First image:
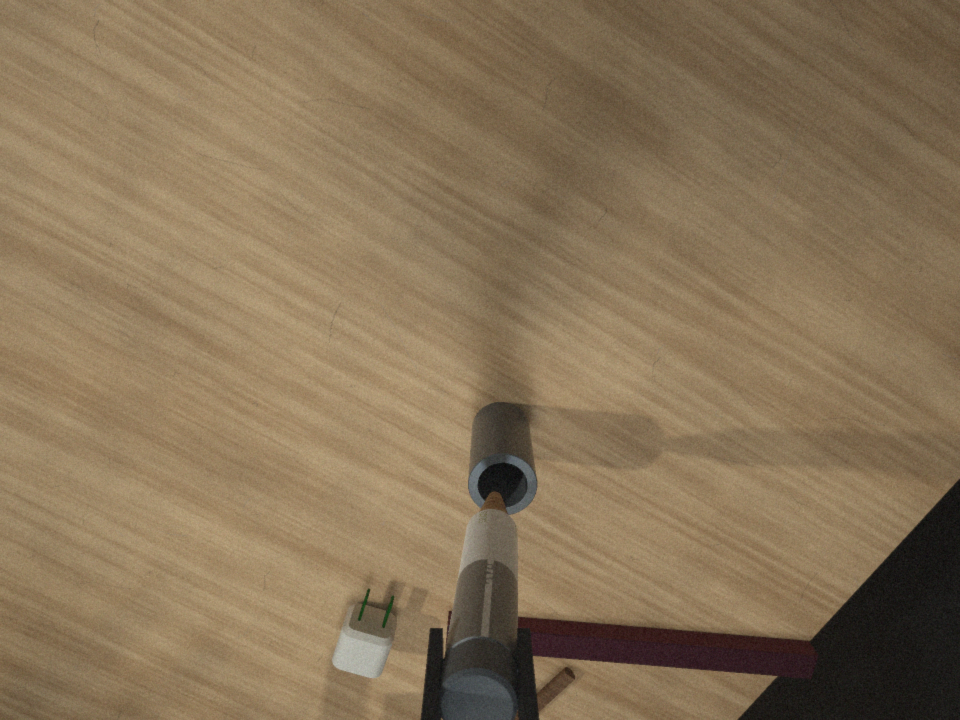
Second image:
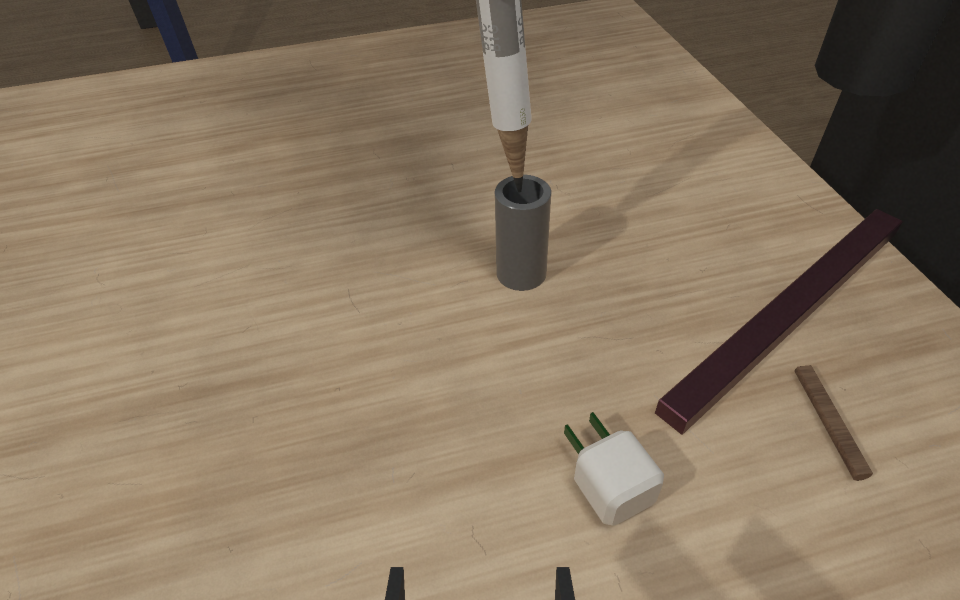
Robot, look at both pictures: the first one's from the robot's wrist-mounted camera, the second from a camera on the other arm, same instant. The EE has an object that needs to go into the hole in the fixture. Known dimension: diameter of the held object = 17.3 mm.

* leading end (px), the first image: (495, 488)
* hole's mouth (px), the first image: (502, 485)
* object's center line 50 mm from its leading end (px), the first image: (490, 551)
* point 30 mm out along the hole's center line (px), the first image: (504, 526)
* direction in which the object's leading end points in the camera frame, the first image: [0.06, -0.20, 0.98]
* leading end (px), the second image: (519, 191)
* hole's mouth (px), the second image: (522, 191)
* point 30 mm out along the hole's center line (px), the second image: (523, 137)
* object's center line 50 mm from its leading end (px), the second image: (509, 95)
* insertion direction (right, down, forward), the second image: [0.04, 0.68, 0.74]
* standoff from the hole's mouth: 1.6 mm
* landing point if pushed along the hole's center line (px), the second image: (519, 193)
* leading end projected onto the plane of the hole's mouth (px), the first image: (495, 486)
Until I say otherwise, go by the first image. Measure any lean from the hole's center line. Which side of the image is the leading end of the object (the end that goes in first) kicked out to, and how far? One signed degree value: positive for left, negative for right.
-2°
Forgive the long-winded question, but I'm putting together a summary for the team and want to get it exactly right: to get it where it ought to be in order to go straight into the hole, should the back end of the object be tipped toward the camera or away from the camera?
Away
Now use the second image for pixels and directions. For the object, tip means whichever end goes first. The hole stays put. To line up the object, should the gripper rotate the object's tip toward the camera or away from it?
Rotate the tip 2° away from the camera.
